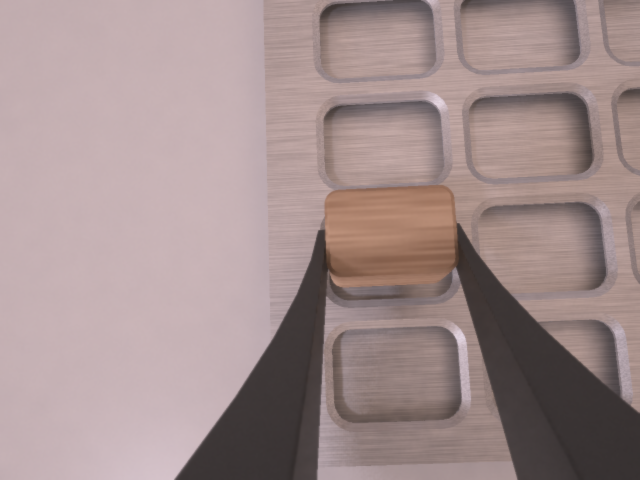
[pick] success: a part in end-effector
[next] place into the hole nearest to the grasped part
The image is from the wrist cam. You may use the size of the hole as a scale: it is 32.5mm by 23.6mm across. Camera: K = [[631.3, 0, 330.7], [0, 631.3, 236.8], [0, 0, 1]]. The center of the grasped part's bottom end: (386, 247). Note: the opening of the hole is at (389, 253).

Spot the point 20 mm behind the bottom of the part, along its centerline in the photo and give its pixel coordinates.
(390, 233)
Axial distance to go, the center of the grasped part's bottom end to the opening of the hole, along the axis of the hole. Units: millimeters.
Unclear when looking along the axis: probably 0 to 15 mm. A look from the side would help.
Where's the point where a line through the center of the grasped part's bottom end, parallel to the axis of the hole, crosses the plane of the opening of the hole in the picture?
(384, 252)
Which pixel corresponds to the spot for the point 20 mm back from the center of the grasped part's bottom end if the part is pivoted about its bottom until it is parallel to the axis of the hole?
(389, 233)
